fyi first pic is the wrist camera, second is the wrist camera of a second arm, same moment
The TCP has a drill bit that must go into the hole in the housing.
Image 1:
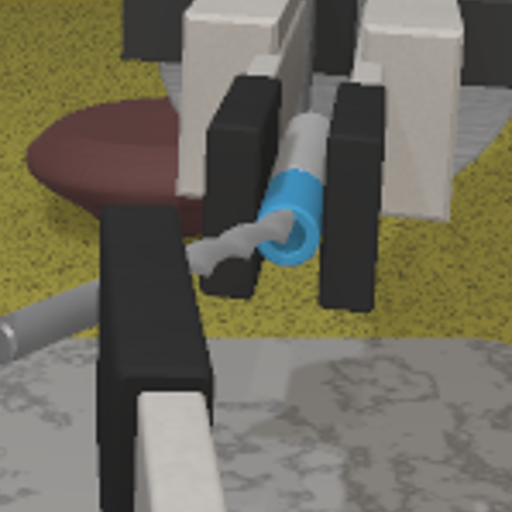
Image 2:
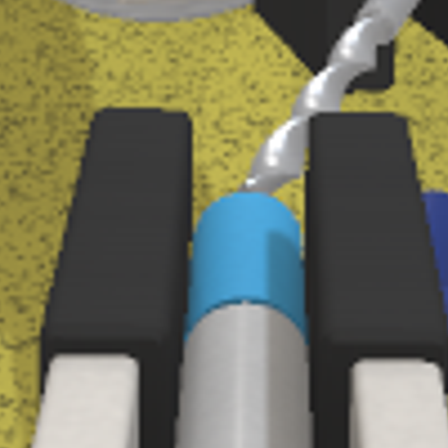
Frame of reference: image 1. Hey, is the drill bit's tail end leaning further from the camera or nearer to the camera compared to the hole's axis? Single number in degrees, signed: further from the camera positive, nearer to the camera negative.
-2
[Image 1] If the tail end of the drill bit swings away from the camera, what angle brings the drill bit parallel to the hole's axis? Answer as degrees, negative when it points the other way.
+2
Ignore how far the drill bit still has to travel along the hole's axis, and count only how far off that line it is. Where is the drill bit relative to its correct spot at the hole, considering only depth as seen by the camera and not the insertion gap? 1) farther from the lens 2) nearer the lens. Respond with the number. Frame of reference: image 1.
2
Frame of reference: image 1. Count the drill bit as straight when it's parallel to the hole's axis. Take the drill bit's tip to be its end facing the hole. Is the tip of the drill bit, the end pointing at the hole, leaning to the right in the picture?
Yes
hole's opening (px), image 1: (286,236)
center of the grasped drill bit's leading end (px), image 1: (286,224)
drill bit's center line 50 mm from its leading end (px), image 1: (32,328)
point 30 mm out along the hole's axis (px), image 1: (259,343)
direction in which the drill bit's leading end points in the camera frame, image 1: [0.55, -0.04, 0.83]
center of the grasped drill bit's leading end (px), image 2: (248,207)
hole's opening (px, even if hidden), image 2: (247,239)
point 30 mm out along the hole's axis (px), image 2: (250,76)
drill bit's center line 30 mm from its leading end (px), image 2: (374,28)
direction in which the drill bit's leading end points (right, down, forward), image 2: [-0.34, 0.28, -0.90]
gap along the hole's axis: 1.1 mm
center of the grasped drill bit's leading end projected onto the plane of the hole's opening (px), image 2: (248,215)
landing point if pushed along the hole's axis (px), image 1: (286,221)
